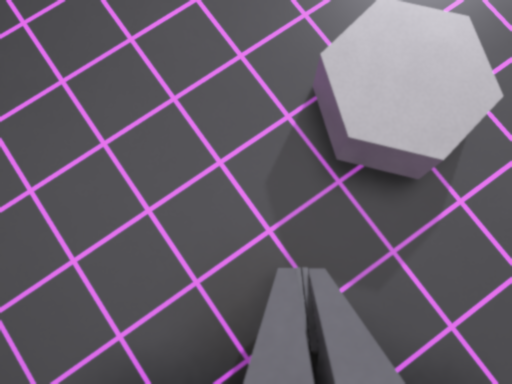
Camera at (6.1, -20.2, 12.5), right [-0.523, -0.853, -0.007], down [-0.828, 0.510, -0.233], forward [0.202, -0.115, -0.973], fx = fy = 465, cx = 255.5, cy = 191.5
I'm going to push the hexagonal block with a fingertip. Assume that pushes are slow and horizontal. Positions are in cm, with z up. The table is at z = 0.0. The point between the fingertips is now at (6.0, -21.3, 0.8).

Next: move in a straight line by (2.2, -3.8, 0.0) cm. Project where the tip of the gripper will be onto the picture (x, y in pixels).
(375, 134)

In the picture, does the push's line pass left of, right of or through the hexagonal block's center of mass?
Through it

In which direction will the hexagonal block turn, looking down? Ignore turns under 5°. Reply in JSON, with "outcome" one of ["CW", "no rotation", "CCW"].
{"outcome": "no rotation"}

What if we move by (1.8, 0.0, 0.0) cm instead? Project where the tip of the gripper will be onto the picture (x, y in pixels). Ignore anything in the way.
(261, 221)
